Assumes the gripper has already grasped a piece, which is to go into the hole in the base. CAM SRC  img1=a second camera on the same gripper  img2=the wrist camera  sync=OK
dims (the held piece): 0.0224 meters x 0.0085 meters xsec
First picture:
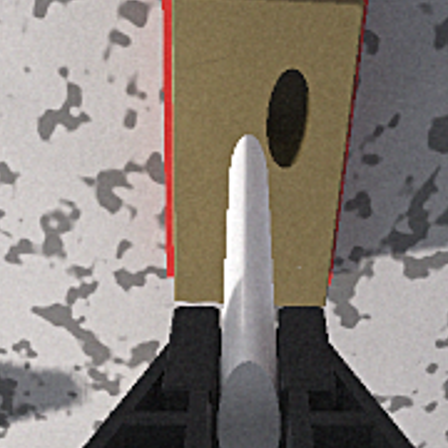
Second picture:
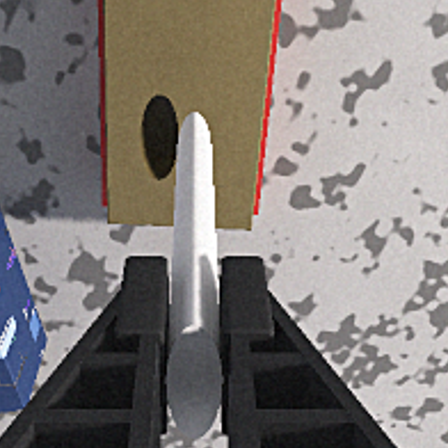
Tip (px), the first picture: (248, 184)
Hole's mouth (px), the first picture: (288, 120)
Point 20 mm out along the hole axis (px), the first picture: (292, 151)
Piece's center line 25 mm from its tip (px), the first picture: (248, 232)
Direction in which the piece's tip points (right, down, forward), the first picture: [0.00, -0.60, 0.80]
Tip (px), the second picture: (194, 157)
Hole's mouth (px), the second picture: (159, 138)
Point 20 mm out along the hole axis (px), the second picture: (156, 165)
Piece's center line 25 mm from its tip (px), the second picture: (194, 201)
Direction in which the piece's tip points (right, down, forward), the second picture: [0.00, -0.60, 0.80]
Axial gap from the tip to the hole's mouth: 27 mm
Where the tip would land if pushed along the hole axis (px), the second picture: (194, 121)
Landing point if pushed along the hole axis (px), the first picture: (248, 140)
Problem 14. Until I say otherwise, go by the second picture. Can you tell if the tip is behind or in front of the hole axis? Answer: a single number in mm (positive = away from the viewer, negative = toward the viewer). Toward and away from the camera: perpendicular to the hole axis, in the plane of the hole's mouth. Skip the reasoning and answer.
-6
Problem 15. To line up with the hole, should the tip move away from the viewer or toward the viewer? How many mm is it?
6 mm away
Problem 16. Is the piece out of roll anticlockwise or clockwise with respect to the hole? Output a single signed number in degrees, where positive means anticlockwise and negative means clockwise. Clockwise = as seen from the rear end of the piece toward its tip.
3
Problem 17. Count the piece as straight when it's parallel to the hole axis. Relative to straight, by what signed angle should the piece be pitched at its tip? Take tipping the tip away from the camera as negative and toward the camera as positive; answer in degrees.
-2°
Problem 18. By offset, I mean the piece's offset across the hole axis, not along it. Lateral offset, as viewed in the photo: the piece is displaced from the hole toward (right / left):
Right
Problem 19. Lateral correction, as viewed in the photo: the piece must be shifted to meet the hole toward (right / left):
Left
